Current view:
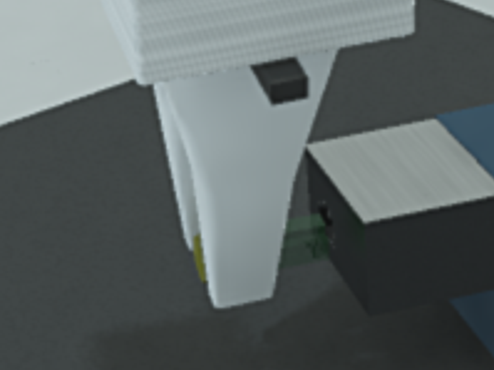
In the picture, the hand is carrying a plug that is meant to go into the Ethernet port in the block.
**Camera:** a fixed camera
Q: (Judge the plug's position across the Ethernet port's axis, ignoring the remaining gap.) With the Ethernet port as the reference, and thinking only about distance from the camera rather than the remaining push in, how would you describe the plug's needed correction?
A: Further from the camera
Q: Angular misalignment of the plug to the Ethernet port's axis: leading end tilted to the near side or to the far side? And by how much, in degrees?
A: Near side, 1.1 deg
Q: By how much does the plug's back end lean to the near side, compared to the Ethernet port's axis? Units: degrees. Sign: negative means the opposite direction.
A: -1.1
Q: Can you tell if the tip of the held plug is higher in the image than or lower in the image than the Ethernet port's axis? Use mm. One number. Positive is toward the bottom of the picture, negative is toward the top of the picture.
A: +3
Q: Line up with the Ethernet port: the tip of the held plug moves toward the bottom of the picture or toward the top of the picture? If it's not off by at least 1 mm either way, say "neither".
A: Up
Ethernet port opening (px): (326, 225)
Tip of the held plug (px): (323, 236)
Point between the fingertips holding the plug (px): (228, 269)
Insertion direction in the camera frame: [0.97, -0.21, 0.14]
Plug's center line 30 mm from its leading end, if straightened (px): (213, 259)
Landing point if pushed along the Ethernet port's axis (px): (338, 233)
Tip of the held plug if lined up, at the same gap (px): (311, 228)
